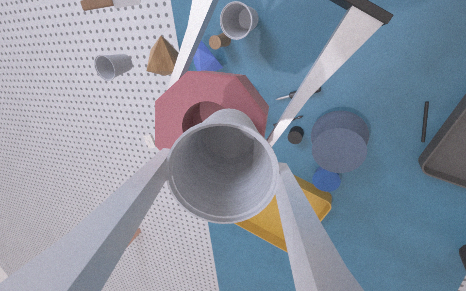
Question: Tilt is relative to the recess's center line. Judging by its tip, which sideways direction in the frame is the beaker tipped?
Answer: Left
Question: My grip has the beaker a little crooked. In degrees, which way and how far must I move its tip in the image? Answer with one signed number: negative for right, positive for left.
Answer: -8°
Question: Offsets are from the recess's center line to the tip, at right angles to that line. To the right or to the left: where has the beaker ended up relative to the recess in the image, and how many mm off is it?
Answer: To the right, 16 mm
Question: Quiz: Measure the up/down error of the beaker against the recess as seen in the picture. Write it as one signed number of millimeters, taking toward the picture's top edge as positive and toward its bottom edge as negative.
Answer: -1 mm
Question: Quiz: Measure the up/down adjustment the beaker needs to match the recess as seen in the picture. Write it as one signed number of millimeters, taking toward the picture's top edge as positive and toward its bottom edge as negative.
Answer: +1 mm
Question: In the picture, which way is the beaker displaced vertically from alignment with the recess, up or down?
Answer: Down
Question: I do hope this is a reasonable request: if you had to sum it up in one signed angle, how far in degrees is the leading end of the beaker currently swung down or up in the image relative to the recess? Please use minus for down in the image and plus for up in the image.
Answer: +4°
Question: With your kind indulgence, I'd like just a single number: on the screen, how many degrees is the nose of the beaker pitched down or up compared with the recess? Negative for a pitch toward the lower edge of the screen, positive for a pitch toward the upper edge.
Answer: +4°
